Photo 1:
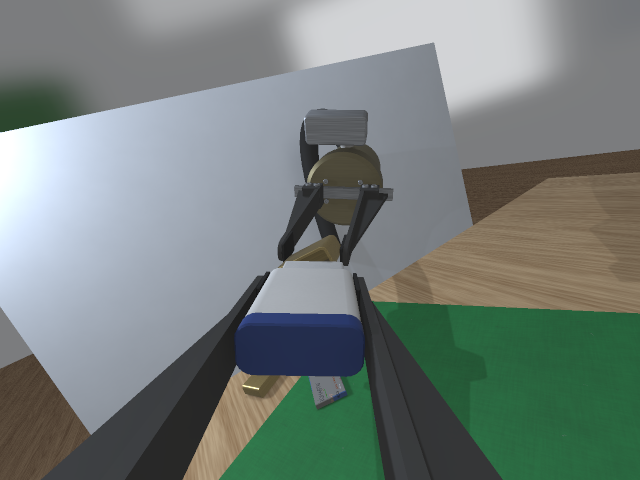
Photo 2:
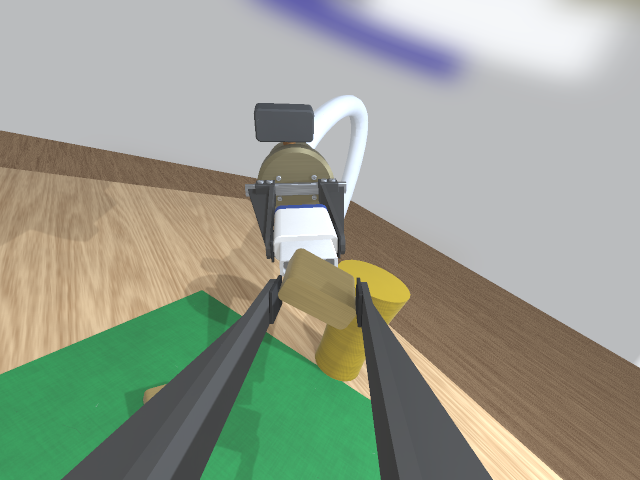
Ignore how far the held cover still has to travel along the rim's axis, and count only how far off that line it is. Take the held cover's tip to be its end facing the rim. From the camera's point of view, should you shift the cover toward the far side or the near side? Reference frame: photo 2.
The near side

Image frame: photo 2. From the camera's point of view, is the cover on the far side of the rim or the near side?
The far side

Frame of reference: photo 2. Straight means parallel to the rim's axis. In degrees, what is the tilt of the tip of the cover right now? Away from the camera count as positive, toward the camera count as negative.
+3°

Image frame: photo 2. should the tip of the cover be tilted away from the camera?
no

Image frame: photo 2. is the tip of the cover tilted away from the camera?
yes

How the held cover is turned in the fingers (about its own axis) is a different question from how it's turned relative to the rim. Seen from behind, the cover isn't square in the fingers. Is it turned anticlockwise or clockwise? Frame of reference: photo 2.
clockwise

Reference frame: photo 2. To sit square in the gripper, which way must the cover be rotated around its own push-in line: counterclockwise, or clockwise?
It must be rotated counterclockwise, by 31 degrees.

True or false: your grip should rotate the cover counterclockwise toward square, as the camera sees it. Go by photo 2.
True

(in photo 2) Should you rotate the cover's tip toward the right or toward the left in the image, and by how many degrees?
Toward the left, 10°

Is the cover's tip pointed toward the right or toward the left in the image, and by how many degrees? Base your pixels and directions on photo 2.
Toward the right, 10°

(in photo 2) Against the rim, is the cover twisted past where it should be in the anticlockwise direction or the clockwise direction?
clockwise

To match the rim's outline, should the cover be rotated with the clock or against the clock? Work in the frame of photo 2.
against

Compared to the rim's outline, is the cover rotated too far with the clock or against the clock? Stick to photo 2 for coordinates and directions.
with

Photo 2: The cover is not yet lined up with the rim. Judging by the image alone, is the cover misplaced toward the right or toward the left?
Toward the right
